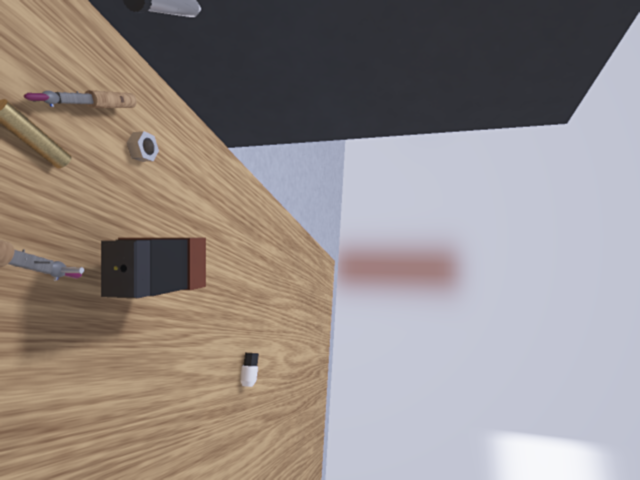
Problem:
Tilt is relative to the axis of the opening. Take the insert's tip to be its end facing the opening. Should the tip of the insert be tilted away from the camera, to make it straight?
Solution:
No
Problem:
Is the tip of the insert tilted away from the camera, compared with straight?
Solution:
Yes
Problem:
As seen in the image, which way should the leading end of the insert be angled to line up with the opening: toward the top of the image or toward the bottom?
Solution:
top
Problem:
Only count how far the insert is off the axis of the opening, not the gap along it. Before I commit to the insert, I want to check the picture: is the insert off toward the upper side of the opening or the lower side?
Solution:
It's off toward the lower side in the picture.
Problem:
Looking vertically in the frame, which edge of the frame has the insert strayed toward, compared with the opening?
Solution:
The bottom edge
